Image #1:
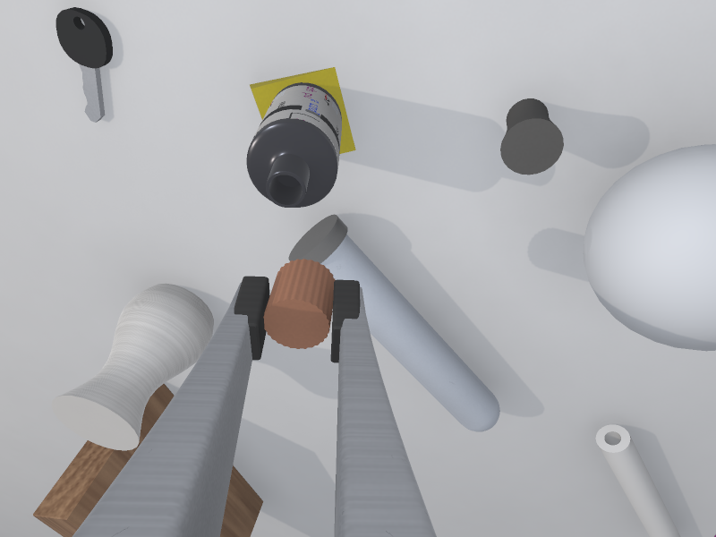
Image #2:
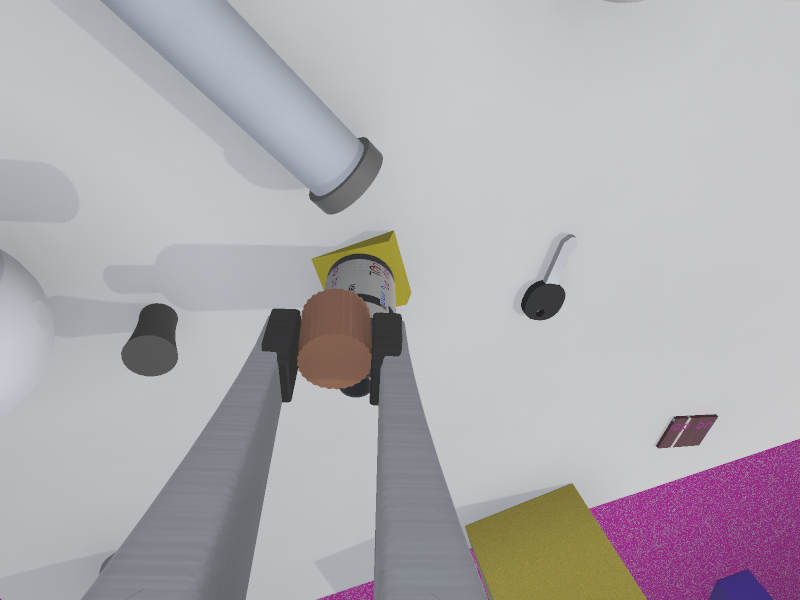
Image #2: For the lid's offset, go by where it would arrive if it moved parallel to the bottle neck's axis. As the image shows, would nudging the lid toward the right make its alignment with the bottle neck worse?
No
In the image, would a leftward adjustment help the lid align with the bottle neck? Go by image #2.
No
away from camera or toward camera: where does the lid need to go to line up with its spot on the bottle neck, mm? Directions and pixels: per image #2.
away from camera, 27 mm
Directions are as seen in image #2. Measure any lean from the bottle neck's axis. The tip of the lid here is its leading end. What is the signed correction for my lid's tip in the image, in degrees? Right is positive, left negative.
3°
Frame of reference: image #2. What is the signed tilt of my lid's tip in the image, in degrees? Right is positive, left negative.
-3°
